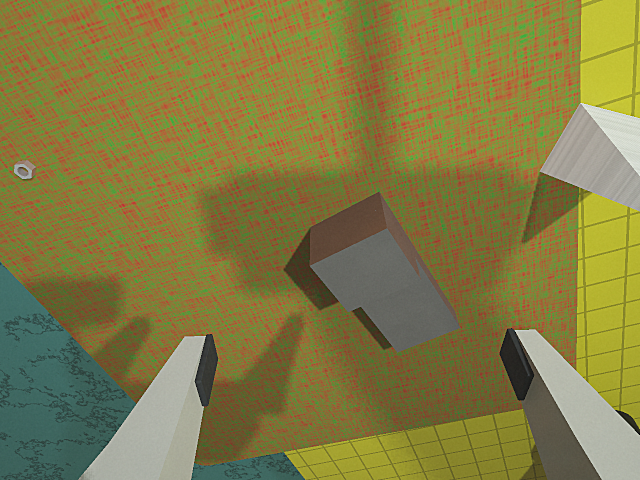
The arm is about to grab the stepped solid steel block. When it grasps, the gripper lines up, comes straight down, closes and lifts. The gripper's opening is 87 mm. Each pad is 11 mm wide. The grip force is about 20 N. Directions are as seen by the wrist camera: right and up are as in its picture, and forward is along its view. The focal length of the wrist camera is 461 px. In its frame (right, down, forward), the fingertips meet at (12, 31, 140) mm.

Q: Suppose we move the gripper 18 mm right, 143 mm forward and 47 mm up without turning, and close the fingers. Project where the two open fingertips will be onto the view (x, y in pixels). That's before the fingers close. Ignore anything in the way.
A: (297, 216) and (438, 213)

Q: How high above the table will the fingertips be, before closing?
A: 14 mm

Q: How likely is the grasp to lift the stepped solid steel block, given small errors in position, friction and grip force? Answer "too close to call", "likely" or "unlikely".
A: unlikely

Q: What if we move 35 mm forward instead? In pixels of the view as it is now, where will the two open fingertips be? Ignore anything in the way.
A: (236, 325) and (466, 320)

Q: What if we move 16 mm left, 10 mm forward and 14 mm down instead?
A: (172, 381) and (440, 376)

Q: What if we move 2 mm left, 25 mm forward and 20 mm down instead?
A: (226, 384) and (470, 380)

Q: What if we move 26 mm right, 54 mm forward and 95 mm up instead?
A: (307, 91) and (514, 86)
